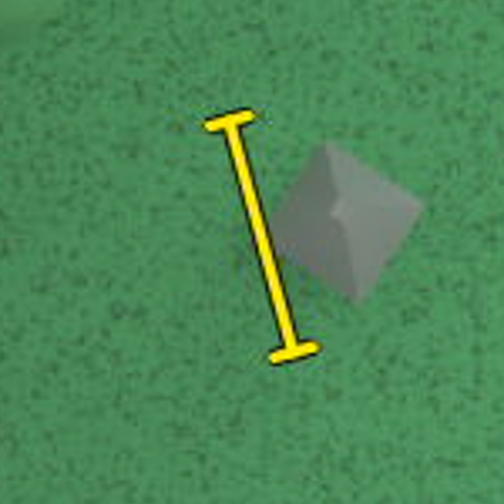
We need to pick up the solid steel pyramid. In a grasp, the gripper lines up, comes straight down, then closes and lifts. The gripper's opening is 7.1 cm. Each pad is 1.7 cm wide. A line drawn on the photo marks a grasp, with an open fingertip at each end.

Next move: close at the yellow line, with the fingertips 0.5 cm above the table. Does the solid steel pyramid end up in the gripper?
No
